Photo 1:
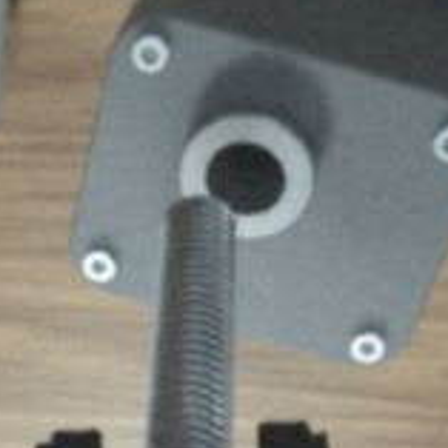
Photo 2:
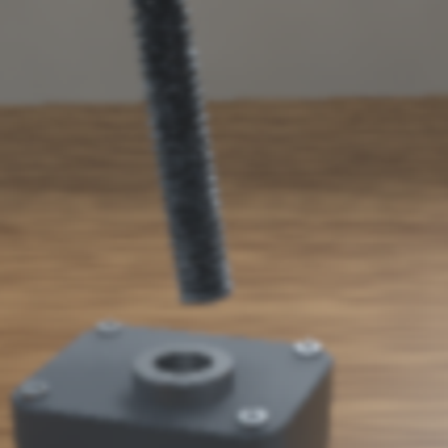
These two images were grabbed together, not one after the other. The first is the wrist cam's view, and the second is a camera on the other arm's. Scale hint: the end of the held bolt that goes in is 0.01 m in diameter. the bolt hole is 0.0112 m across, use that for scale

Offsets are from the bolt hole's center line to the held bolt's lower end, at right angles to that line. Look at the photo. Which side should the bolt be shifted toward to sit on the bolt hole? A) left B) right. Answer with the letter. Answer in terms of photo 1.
B
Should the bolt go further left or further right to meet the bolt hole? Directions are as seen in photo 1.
right
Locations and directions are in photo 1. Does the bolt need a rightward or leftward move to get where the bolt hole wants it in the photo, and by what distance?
Rightward, 4 mm
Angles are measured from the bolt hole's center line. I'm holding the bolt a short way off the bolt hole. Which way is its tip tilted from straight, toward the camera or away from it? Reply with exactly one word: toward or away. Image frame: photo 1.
away
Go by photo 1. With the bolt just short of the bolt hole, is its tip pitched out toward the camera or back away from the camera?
Back away from the camera
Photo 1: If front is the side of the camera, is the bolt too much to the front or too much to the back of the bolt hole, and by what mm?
Too much to the back, 2 mm.
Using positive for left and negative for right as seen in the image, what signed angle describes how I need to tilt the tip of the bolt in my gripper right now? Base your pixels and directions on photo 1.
-8.6°
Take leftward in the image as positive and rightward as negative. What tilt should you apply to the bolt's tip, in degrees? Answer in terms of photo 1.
-8.6°
